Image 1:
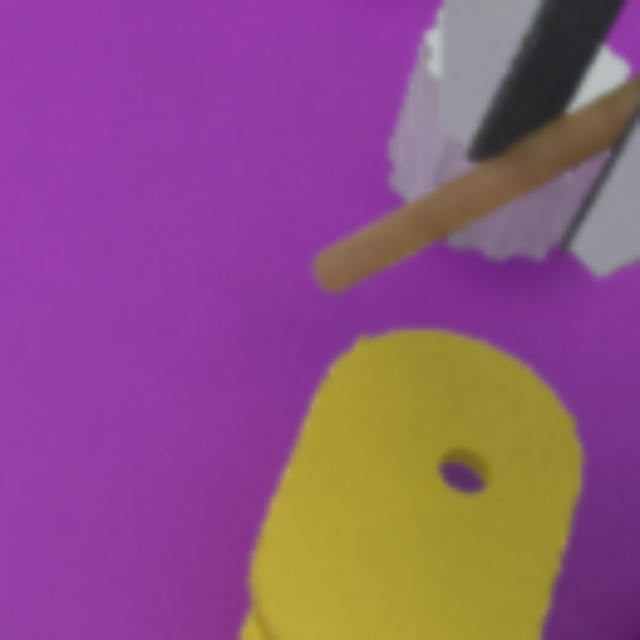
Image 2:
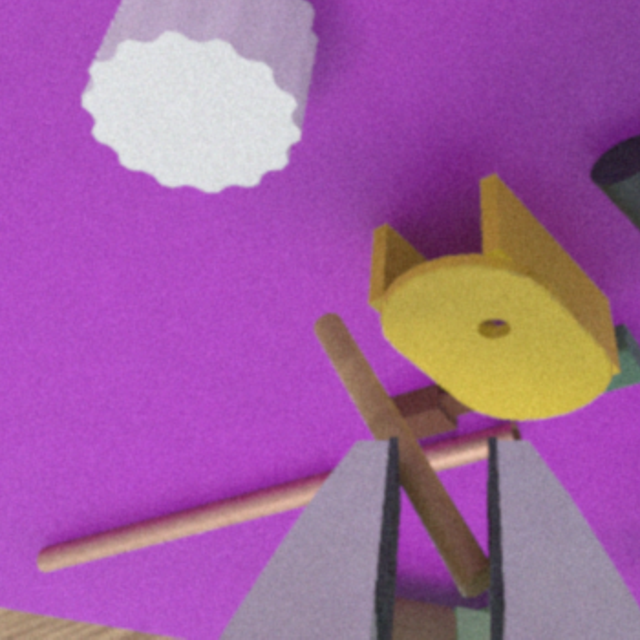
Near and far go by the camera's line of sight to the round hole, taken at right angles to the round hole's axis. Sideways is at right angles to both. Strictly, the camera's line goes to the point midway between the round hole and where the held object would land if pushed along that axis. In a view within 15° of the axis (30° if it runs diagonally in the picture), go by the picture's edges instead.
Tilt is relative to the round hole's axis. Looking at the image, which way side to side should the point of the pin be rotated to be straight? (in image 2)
Right
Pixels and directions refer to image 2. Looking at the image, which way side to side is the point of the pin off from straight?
Left
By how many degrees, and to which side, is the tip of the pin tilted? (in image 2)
27° to the left
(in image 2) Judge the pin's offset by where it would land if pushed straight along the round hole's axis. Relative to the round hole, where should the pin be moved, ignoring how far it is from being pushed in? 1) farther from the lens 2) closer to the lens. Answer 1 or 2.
1
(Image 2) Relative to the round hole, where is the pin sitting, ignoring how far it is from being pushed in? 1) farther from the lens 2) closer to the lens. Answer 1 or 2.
2
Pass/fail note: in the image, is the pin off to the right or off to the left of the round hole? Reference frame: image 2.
Off to the left
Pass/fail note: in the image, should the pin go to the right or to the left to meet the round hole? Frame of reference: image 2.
To the right
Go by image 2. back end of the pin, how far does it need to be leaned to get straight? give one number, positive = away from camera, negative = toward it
+12°
